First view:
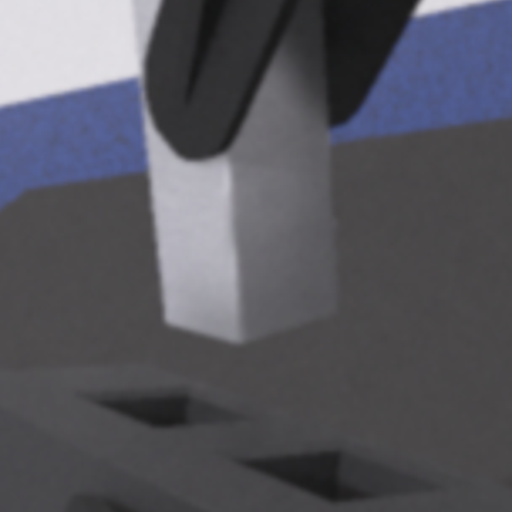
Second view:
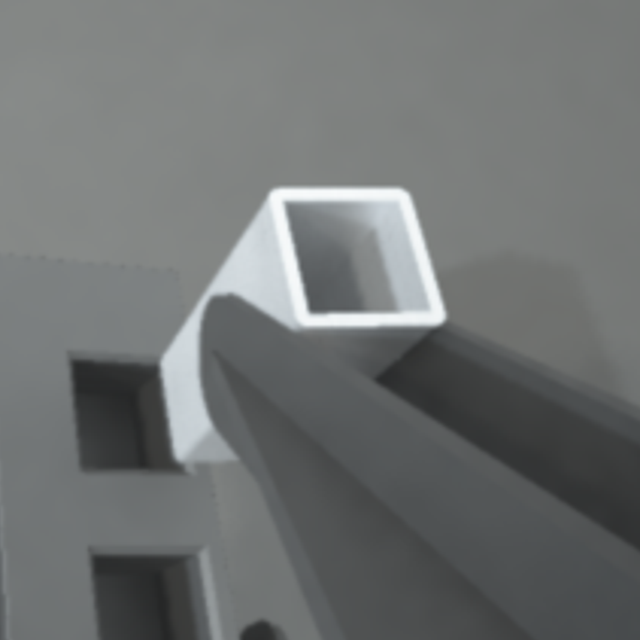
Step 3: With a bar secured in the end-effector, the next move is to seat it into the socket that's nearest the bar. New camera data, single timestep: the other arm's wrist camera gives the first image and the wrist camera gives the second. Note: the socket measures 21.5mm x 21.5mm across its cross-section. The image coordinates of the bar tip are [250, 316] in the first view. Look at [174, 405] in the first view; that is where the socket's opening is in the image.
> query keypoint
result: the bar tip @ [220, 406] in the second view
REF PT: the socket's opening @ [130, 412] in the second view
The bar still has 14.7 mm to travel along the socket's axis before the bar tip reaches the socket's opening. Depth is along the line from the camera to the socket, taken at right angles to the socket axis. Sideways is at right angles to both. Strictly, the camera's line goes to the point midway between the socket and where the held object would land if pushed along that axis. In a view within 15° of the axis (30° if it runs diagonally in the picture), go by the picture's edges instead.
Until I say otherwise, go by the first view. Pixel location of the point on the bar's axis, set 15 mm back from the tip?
[242, 224]

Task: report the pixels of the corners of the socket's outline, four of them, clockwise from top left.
[82, 394], [189, 387], [271, 416], [157, 425]

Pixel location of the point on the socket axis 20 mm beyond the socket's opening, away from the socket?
[185, 281]

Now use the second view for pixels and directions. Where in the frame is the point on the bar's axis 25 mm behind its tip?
[264, 356]

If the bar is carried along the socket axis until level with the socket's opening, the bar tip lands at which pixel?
[183, 431]

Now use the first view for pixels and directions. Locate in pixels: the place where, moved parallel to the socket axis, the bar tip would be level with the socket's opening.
[241, 406]

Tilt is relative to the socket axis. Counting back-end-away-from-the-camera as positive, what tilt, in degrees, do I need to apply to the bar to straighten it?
8 degrees

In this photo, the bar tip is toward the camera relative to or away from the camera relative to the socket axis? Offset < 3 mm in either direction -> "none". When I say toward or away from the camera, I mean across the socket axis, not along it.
away

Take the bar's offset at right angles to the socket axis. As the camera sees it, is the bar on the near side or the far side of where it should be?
the far side

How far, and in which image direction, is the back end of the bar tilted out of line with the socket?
10° to the left

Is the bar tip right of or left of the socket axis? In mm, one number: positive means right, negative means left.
10.6
